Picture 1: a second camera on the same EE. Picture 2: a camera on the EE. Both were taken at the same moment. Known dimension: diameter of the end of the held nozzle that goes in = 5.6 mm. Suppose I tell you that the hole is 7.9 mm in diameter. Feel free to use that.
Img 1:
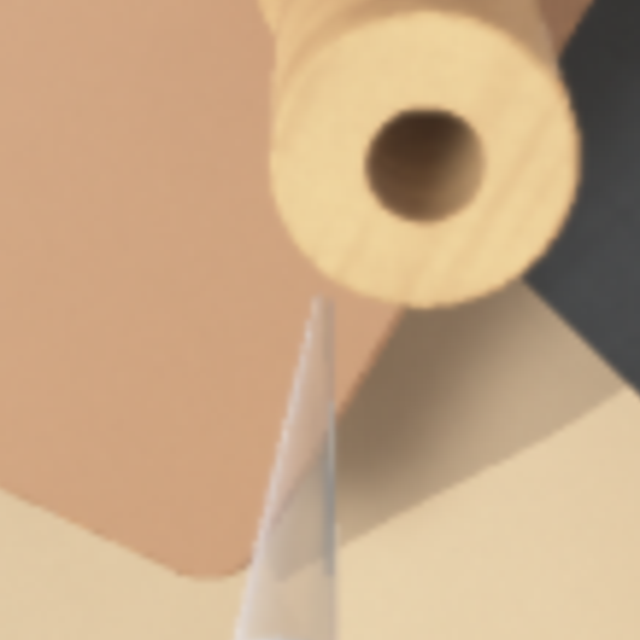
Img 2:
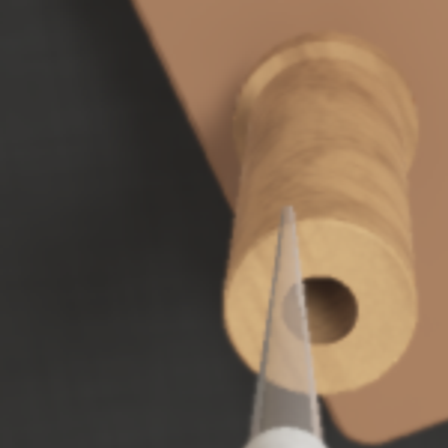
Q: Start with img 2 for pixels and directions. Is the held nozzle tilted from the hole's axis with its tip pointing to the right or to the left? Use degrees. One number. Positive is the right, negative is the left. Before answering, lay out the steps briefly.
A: Tip at [287, 210]
30 mm back along its center line: [286, 332]
If it were straight, that would be at [277, 343]
The difference has a component of 8.8 px to the right
At about 11.9 px/mm, that's 8.8 / 11.9 = 0.7 mm
Its tail end leans asin(0.7 / 30) = 1° that way, so its tip points to the left
Answer: -1

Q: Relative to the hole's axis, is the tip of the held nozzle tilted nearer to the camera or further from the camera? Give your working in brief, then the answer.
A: Tip at [287, 210]
30 mm back along its center line: [286, 332]
If it were straight, that would be at [277, 343]
The difference has a component of 11.1 px nearer to the camera
At about 10.71 px/mm, that's 11.1 / 10.71 = 1.0 mm
Its tail end leans asin(1.0 / 30) = 2° that way, so its tip points further from the camera
Answer: Further

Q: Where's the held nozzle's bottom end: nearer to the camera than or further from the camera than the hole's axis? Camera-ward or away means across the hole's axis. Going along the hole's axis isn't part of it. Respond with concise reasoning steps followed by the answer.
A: Img 2: tip at [287, 210], hole at [320, 310]
Img 1: tip at [322, 302], hole at [425, 165]
Let g be the gap along the axis, d the offset away from img 2's camera, and s the offset to the right in img 2
s ≈ -3.8 mm
In img 2 it looks -9.8 mm out along the axis: 0.42 g + 0.91 d + 0.02 s = -9.8
In img 1 it looks 8.0 mm out along the axis: 0.31 g - 0.43 d - 0.85 s = 8.0
Solving: g = 0.3 mm, d = -10.8 mm
Answer: Nearer
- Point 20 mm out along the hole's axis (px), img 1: [439, 271]
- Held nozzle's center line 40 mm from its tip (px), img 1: [294, 569]
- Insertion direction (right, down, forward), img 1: [-0.01, -0.46, 0.89]
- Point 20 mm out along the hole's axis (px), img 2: [317, 402]
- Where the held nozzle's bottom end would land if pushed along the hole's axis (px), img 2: [287, 209]
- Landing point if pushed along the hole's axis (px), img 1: [322, 302]

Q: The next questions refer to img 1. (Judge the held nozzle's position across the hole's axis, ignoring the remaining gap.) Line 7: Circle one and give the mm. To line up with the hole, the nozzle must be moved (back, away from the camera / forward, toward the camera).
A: Forward, toward the camera, 8.8 mm

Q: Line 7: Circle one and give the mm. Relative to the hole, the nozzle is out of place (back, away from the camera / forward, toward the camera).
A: Back, away from the camera, 8.8 mm
